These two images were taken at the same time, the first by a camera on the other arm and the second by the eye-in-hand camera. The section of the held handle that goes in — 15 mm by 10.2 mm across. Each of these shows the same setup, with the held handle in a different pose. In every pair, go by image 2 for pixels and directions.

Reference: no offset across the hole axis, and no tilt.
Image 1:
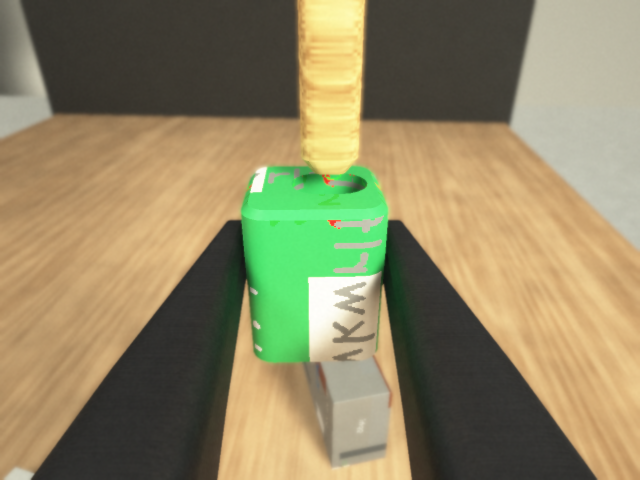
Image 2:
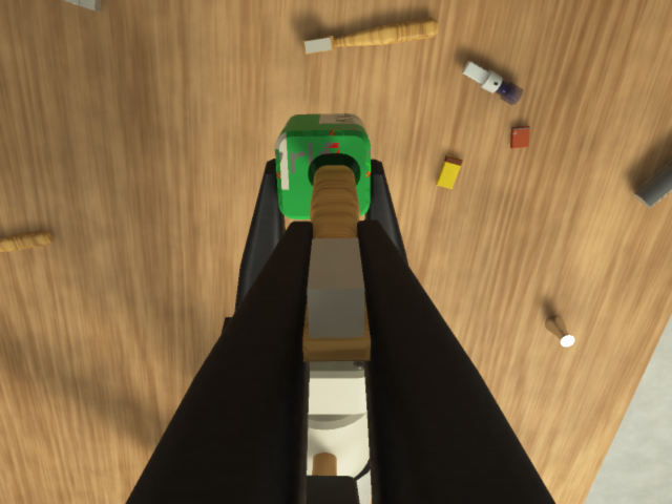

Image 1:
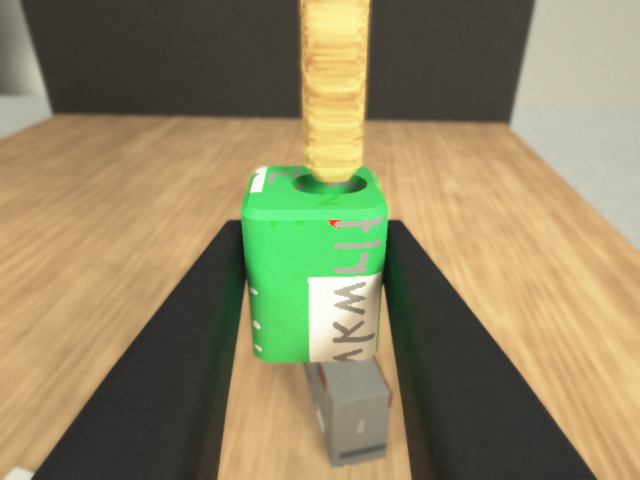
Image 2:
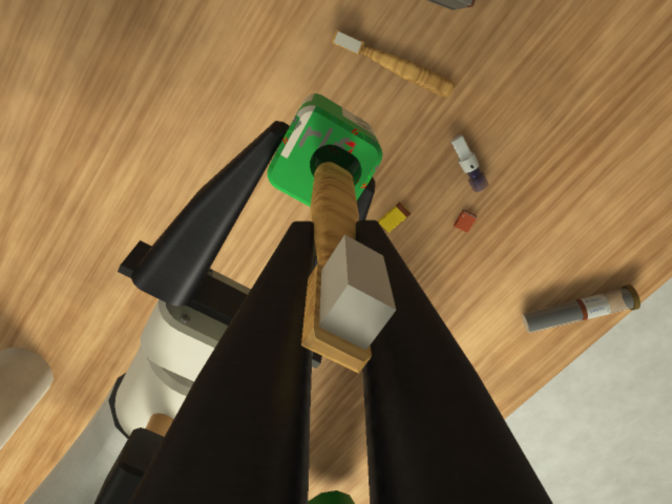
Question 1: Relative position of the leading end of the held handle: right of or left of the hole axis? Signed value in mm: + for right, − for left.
-0.7
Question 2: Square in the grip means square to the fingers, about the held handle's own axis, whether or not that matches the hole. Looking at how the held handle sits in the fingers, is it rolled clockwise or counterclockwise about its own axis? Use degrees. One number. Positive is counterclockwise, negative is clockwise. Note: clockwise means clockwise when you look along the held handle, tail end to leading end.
-32
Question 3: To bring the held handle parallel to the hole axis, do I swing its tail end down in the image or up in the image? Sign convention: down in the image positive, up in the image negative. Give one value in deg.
0
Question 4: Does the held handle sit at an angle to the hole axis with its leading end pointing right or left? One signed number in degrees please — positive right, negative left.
0
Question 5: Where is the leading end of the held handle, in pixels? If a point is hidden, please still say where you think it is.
[334, 176]
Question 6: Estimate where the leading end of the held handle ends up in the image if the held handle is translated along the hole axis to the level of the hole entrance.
[334, 174]
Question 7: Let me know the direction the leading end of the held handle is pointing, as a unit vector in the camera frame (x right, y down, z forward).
[-0.01, -0.40, 0.91]

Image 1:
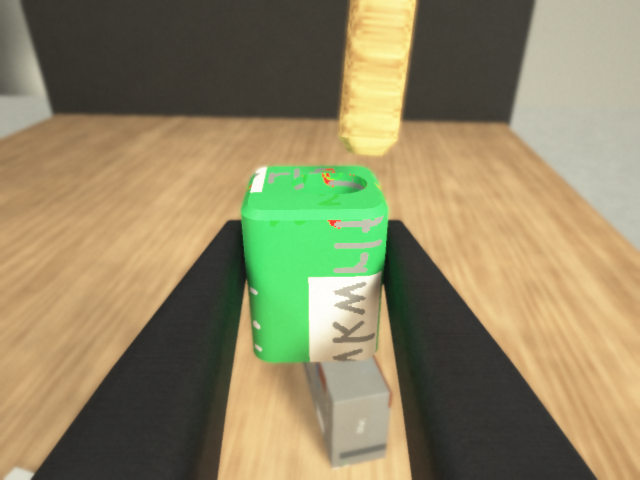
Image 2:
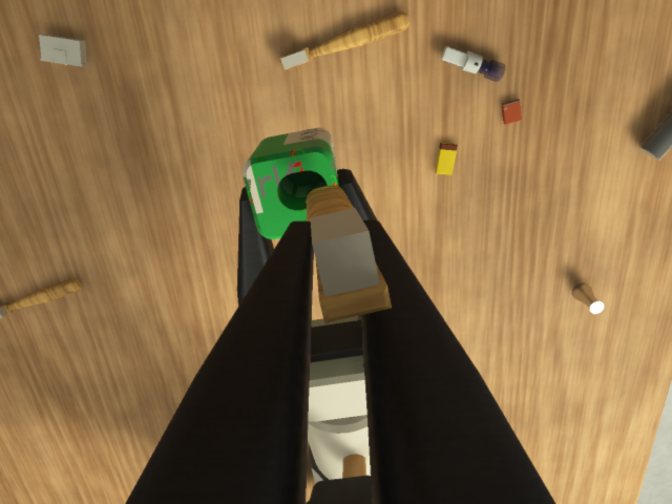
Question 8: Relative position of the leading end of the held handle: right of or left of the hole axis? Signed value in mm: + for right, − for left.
9.3
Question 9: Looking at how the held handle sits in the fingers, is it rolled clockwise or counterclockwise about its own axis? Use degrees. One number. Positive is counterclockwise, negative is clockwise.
12
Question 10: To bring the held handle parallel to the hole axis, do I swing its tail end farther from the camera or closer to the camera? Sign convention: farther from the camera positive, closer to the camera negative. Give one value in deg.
9
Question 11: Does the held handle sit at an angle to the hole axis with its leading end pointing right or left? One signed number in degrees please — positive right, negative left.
-2
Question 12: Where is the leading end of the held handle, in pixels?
[325, 198]
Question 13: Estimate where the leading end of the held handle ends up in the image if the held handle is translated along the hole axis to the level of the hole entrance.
[325, 191]
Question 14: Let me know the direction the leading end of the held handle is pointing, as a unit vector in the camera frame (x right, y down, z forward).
[-0.06, -0.26, 0.96]
